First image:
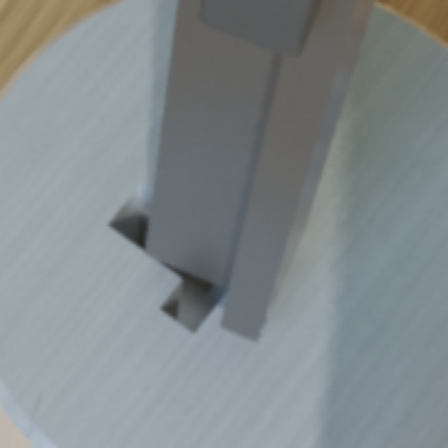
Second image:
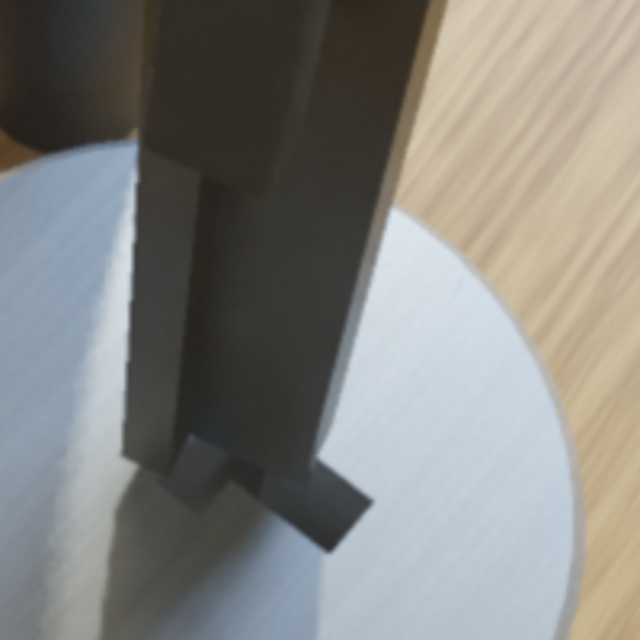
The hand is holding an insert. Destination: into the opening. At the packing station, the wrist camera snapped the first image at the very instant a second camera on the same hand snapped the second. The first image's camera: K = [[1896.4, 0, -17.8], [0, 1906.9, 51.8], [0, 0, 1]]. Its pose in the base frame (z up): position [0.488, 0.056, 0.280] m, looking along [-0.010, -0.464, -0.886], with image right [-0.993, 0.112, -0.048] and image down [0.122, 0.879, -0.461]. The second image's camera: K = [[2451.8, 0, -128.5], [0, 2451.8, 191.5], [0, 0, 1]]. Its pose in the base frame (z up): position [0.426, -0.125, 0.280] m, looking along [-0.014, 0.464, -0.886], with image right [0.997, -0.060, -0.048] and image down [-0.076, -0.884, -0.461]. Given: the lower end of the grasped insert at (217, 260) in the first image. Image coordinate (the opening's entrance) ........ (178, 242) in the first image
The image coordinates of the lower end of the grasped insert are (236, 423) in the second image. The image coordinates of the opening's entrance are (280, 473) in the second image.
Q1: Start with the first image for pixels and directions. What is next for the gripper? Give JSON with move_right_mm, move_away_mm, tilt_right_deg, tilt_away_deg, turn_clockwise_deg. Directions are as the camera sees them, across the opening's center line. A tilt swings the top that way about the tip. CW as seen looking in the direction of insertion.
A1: {"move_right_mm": -5.4, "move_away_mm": 3.1, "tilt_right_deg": -1, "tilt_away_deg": -2, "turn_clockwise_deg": 14}
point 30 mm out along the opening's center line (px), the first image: (190, 149)
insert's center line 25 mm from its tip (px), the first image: (235, 179)
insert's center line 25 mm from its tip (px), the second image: (252, 329)
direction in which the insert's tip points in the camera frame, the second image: [0.07, 0.44, 0.90]
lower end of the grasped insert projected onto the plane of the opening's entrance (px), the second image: (233, 435)
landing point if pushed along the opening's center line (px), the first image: (216, 270)
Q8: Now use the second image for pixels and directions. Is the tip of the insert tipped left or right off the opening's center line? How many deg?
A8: 1 degree right
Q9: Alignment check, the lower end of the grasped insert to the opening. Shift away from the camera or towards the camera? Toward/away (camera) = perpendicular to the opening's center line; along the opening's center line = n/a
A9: towards
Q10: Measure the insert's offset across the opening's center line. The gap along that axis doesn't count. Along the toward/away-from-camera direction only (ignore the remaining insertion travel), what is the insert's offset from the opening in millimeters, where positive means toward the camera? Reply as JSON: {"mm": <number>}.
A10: {"mm": -2.7}
